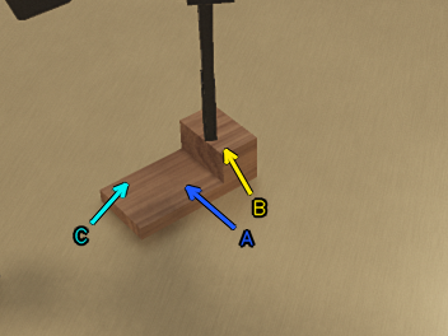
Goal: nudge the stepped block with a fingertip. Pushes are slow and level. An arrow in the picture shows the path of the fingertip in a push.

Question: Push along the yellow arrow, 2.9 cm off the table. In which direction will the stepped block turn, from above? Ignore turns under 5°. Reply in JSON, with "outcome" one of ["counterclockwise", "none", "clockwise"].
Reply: {"outcome": "counterclockwise"}
